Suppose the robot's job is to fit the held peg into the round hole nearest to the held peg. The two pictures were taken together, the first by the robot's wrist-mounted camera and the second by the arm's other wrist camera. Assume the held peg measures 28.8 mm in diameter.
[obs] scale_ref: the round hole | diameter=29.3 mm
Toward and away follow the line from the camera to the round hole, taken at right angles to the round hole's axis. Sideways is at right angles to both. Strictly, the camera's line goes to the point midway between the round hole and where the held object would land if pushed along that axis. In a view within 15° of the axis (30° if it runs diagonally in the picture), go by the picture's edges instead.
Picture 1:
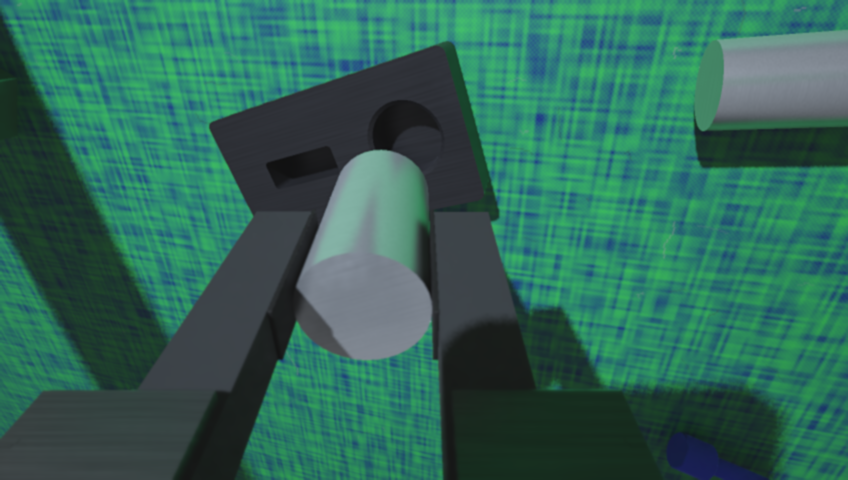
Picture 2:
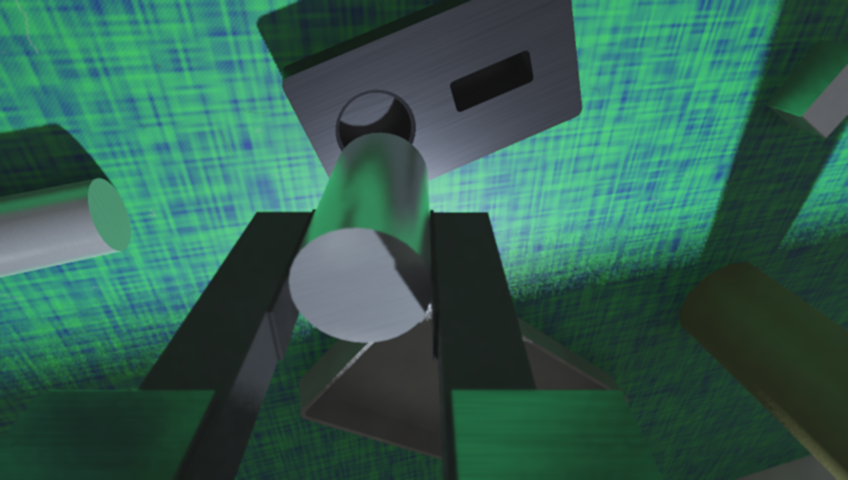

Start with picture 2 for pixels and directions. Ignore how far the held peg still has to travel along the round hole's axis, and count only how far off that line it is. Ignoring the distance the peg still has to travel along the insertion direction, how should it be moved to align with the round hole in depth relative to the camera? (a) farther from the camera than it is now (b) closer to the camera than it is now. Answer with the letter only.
a
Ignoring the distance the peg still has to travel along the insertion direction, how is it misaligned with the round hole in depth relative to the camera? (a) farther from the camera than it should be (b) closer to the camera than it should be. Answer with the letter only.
b
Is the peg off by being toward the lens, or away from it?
Toward the lens, 5.0 mm.
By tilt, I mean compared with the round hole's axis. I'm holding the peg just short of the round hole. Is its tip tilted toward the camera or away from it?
Away from the camera.
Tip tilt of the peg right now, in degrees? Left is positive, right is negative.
-12.9°
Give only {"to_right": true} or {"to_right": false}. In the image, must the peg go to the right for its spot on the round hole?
{"to_right": true}
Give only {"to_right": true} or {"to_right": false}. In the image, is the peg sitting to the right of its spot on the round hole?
{"to_right": false}
